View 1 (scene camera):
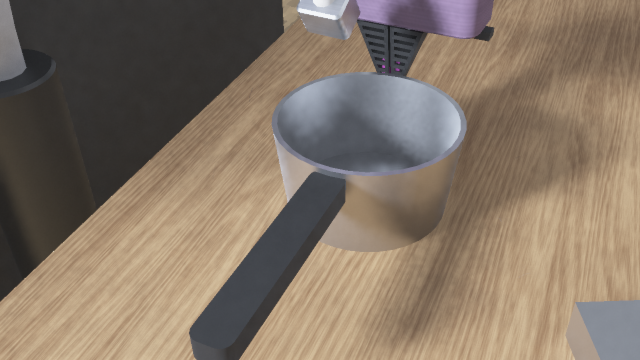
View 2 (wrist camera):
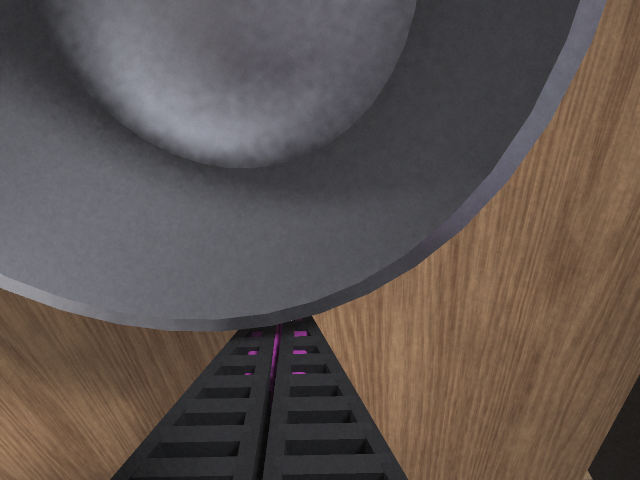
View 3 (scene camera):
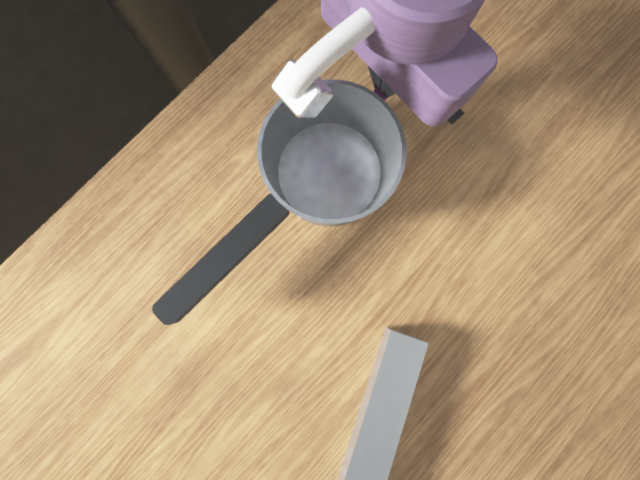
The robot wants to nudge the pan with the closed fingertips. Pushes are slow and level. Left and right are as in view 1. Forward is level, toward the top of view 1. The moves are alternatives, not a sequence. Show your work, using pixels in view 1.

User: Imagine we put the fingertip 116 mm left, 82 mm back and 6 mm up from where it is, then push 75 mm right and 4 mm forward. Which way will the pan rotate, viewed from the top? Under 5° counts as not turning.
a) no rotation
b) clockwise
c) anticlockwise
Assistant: Center of mass: [361, 175]
Path: [220, 150] to [337, 145]
Looking along the push, its line passes 2 mm left of the center of mass.
That leaves almost no lever to turn it.
Answer: a

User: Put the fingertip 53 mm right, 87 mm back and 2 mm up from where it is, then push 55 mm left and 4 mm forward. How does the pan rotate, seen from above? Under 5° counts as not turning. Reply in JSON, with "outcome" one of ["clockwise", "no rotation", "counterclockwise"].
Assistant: Center of mass: [361, 175]
Path: [487, 156] to [400, 153]
Looking along the push, its line passes 1 mm left of the center of mass.
That leaves almost no lever to turn it.
Answer: {"outcome": "no rotation"}
